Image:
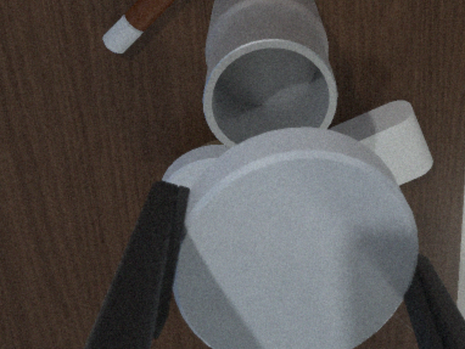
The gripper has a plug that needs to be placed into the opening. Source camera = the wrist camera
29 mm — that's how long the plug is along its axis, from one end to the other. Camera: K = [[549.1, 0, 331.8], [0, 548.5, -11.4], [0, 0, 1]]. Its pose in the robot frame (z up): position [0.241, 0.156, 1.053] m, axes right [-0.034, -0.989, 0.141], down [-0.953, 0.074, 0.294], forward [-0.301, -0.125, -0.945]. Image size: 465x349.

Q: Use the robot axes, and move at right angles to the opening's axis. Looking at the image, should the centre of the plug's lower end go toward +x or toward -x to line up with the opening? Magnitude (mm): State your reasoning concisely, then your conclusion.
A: Move to the right ≈ -1.9 mm, along [0.01, -1.00, 0.00]
Move away from the viewer ≈ -4.0 mm, along [-1.00, -0.01, 0.00]
x: -1.9 × 0.01 + -4.0 × -1.0 = 4.0 mm
Answer: +x, 4.0 mm

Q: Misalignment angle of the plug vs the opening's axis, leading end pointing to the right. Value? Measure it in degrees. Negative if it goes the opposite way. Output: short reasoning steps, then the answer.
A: Leading end at (285, 179)
20 mm back along its center line: (295, 236)
If it were straight, that would be at (292, 244)
The difference has a component of 3.5 px to the right
At about 5.2 px/mm, that's 3.5 / 5.2 = 0.7 mm
Its back end leans asin(0.7 / 20) = 2° that way, so its leading end points to the left
Answer: -2

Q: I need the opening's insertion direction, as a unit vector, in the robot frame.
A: [0.00, 0.00, -1.00]

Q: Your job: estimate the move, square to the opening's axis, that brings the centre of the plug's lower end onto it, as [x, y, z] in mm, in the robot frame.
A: [4.0, 1.9, 0.0]

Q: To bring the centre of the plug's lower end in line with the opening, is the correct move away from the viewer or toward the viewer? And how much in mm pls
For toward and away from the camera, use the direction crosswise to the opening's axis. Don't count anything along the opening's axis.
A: toward, 4.0 mm

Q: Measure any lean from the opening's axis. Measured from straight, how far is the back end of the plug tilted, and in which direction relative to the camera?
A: 5°, toward the camera

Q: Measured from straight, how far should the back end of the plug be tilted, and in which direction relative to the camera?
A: 5°, away from the camera

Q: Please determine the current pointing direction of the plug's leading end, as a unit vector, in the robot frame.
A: [-0.08, 0.03, -1.00]

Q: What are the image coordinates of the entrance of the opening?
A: (271, 101)

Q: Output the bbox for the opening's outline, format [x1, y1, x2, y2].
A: [211, 48, 328, 152]

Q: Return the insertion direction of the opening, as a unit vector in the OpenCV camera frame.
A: [-0.14, -0.29, 0.95]

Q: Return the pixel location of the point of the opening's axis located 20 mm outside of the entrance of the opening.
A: (274, 142)

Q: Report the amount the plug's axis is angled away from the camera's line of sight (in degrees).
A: 32 deg

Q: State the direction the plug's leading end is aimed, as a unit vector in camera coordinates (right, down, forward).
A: [-0.17, -0.21, 0.96]

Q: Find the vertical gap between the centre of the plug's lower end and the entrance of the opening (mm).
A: 29.7 mm

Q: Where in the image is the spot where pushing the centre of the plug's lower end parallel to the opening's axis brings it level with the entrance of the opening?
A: (279, 113)
